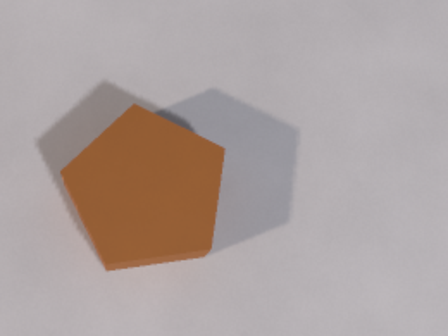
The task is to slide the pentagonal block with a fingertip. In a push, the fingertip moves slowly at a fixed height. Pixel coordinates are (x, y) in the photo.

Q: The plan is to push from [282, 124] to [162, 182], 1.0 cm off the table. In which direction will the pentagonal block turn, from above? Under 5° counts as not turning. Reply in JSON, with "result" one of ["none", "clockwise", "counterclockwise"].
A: {"result": "none"}
